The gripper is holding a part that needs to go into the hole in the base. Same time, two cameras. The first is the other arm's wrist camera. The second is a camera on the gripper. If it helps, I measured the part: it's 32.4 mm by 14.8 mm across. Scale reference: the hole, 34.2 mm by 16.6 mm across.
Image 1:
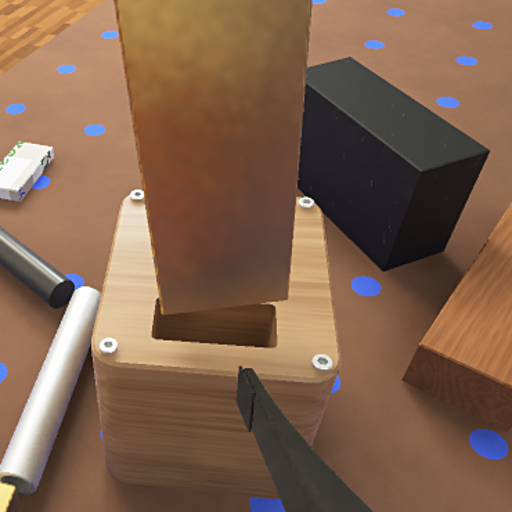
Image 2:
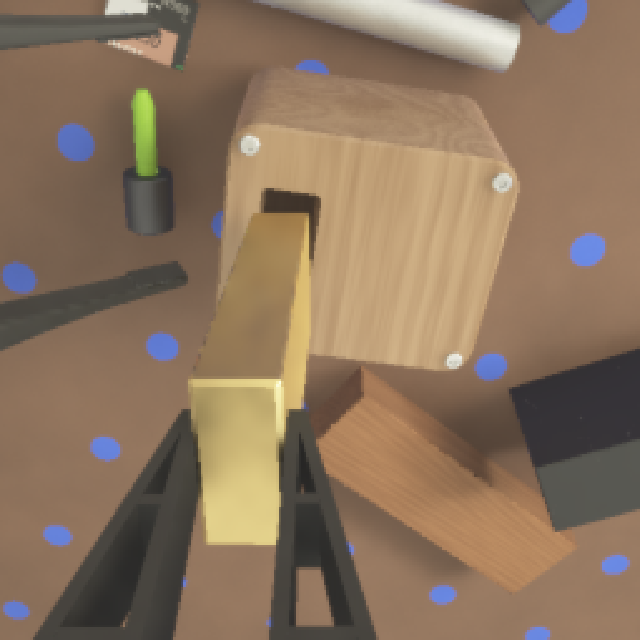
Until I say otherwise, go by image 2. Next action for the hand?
Tilt the part's rear end 2° to the right and 6° further from the camera, pivoting on its tip. Roll it 9° clockwise, as seen from its rear end. Move the part 1 mm nearer to the camera. Then push it straight in.
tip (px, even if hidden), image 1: [220, 289]
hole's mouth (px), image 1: [214, 321]
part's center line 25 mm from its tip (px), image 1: [217, 216]
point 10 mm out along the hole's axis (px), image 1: [217, 296]
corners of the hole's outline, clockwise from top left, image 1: [156, 296], [275, 304], [277, 348], [150, 339]
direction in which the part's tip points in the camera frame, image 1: [0.16, 0.64, 0.75]
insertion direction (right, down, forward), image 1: [0.05, 0.66, 0.75]
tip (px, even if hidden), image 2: [282, 271]
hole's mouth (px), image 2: [284, 249]
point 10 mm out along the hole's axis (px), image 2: [283, 264]
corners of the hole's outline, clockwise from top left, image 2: [261, 187], [322, 195], [305, 307], [249, 299]
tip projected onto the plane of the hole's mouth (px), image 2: [284, 252]
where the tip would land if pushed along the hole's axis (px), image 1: [217, 321]
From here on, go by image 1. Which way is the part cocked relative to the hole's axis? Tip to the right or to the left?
right
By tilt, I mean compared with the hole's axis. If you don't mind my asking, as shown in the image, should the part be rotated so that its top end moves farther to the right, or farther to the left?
Its top end should move 6° farther to the right.
